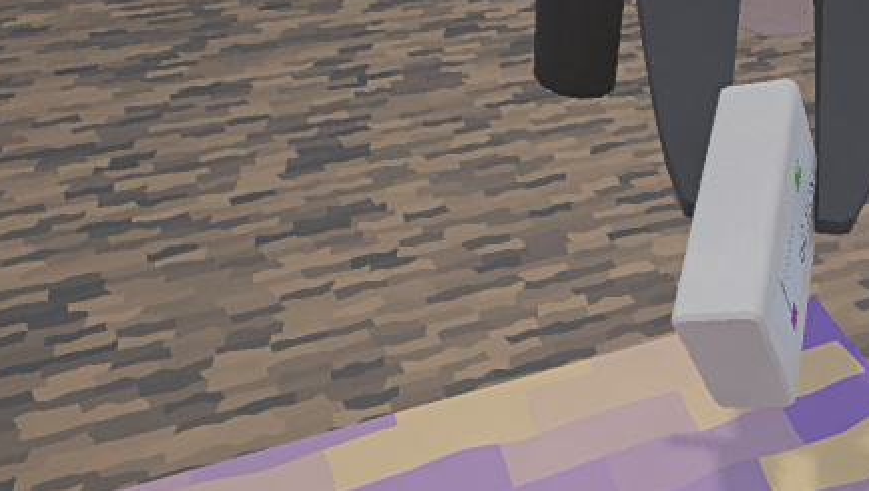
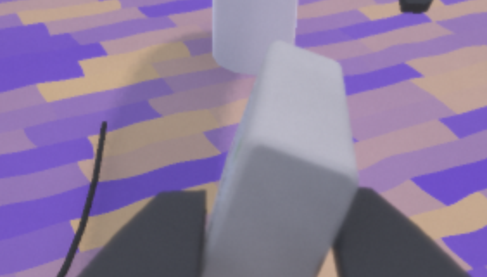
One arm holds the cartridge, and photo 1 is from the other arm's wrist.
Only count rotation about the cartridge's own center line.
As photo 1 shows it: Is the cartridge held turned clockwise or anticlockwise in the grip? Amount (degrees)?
21 degrees anticlockwise
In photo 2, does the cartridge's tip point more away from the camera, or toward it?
Away
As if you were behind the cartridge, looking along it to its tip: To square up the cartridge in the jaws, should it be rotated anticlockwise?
Yes
